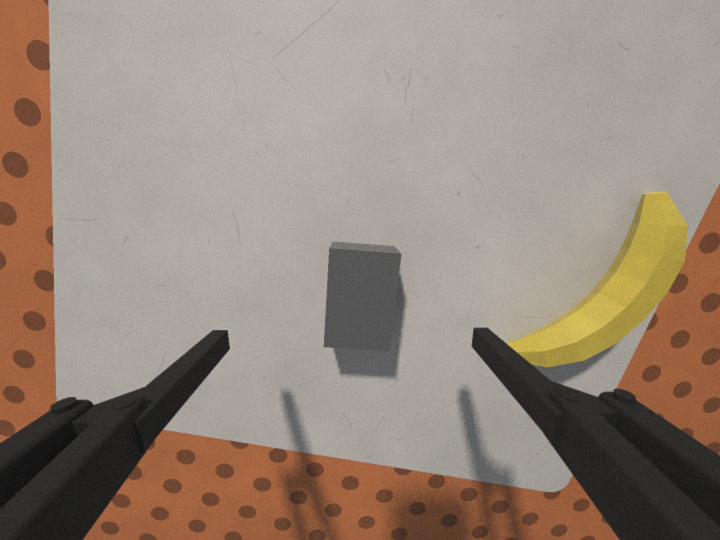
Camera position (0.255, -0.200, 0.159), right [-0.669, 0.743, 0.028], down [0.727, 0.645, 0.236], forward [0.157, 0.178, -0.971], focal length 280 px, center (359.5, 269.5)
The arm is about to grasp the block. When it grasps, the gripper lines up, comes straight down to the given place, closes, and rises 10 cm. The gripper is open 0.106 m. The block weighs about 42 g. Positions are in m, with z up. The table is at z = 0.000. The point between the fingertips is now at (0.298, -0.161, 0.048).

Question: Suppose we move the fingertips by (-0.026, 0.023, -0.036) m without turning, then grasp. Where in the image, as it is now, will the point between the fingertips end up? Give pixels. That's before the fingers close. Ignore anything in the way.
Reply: (413, 301)

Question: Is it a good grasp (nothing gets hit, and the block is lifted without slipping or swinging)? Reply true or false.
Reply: true

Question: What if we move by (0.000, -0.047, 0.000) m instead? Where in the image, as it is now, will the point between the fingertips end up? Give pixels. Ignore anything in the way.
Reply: (265, 269)

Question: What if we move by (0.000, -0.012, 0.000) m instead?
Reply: (331, 321)

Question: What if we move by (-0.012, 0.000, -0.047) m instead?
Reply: (365, 287)

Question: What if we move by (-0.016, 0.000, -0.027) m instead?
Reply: (373, 292)

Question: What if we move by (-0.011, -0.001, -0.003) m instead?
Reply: (368, 316)

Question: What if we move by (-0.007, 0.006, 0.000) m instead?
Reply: (373, 336)
